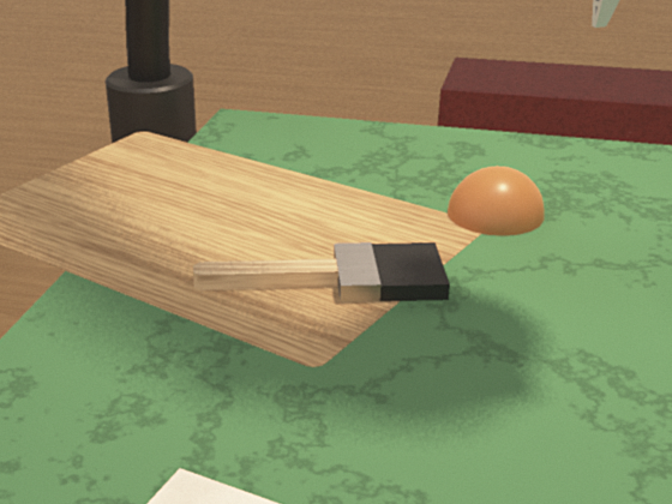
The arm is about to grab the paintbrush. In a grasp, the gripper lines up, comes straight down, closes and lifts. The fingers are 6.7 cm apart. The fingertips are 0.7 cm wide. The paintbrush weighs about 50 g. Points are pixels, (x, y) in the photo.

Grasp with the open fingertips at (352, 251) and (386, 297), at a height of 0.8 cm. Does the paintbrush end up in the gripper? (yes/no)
no
